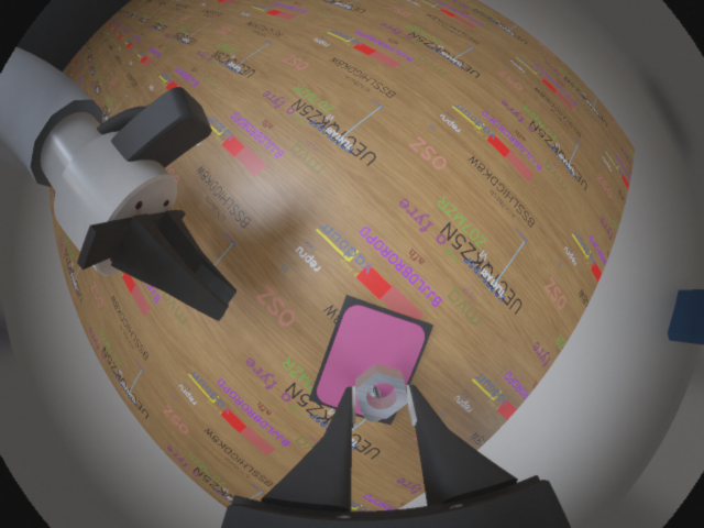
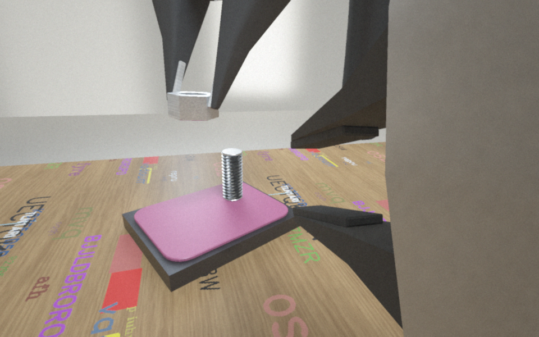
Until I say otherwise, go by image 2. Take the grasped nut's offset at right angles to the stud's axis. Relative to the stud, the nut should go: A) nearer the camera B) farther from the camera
B
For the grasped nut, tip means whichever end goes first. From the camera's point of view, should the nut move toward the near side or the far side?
Toward the far side.
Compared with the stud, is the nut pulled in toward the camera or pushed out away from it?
Pulled in
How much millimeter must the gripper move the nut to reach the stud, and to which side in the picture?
24.2 mm to the right
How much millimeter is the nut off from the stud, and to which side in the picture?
24.2 mm to the left
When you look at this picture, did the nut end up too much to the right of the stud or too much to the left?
left
